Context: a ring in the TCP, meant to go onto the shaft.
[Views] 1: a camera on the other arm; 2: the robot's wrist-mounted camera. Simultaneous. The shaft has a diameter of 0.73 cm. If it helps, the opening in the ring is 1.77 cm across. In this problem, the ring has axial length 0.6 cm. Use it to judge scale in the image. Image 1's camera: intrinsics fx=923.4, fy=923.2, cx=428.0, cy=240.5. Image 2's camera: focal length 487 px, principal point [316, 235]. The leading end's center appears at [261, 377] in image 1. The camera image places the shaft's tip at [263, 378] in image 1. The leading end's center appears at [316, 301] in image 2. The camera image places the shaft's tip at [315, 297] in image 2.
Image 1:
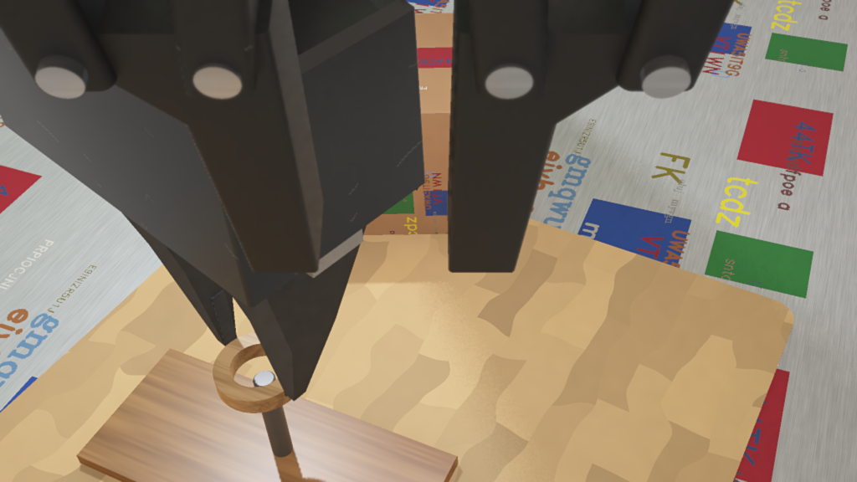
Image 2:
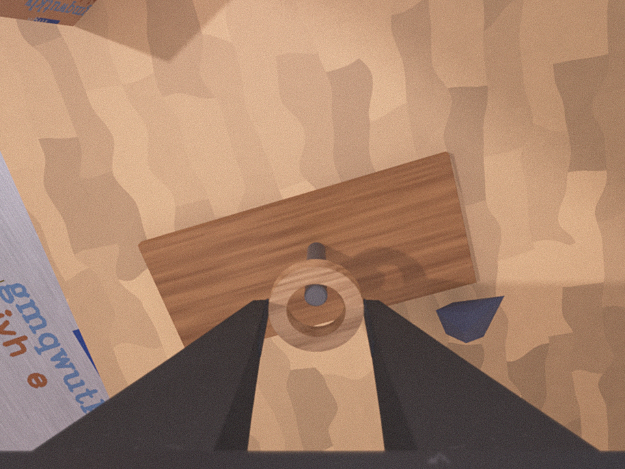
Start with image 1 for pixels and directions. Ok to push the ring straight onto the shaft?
Yes. It's lined up and straight, so slide it straight on.
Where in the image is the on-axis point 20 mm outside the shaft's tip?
[252, 336]
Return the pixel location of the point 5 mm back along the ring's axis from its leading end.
[258, 367]
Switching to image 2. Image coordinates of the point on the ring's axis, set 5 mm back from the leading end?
[316, 308]
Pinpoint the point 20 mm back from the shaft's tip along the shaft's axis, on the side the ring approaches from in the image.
[315, 330]
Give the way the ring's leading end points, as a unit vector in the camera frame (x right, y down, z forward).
[0.01, -0.34, 0.94]
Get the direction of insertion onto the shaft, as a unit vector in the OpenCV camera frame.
[0.00, -0.34, 0.94]
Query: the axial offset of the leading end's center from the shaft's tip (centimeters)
0.12
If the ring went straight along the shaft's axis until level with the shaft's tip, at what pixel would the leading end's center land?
[316, 299]
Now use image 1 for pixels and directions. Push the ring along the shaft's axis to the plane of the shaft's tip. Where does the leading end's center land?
[262, 379]
